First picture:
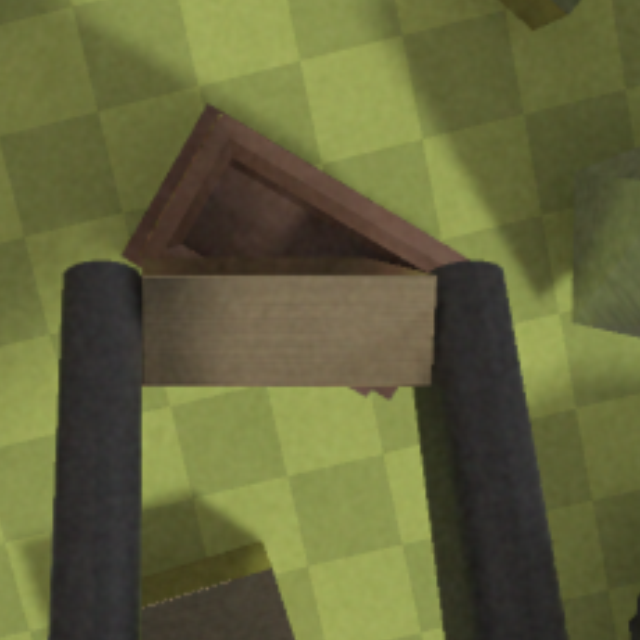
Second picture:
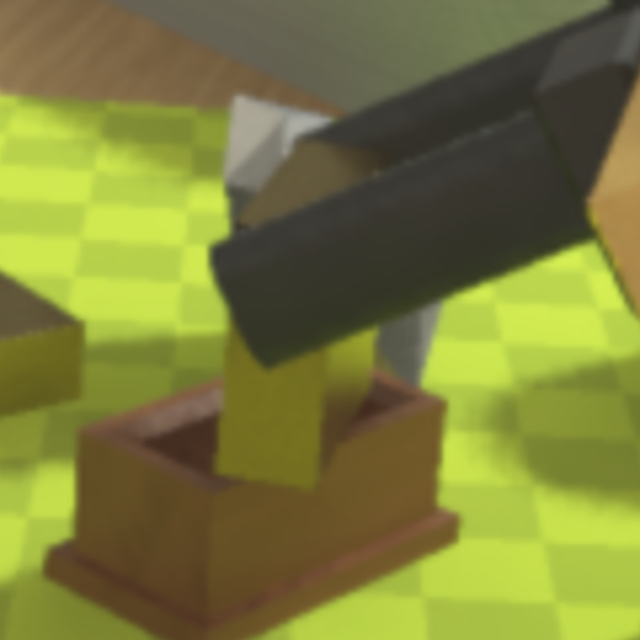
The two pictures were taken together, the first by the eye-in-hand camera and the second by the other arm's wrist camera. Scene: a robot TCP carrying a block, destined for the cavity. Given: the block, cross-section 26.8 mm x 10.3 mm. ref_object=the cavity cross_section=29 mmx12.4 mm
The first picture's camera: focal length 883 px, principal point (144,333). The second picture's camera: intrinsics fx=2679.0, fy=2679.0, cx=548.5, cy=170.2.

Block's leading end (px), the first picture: (252,299)
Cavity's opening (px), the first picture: (308,259)
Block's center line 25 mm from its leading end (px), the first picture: (284,327)
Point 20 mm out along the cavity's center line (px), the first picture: (344,271)
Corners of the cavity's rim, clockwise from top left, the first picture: (233,156), (433,274), (380,360), (182,245)
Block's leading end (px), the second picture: (296,428)
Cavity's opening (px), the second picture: (268,413)
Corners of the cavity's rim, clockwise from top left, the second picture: (129,430), (317,361), (399,397), (213,470)
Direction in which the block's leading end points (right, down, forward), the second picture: [-0.11, 0.94, 0.33]
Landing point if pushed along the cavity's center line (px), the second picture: (294,446)
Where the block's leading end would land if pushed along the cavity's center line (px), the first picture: (250,297)
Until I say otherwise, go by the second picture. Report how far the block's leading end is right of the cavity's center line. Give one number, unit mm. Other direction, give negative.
+3
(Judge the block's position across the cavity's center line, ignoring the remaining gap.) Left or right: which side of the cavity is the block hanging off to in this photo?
right
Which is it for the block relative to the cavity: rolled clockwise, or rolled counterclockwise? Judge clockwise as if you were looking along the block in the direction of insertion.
Counterclockwise
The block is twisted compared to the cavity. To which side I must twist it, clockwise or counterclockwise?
Clockwise
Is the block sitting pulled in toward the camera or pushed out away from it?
Pulled in toward the camera, 8 mm.
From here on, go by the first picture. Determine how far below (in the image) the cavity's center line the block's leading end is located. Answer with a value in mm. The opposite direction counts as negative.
+5
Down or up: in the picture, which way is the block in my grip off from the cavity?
down
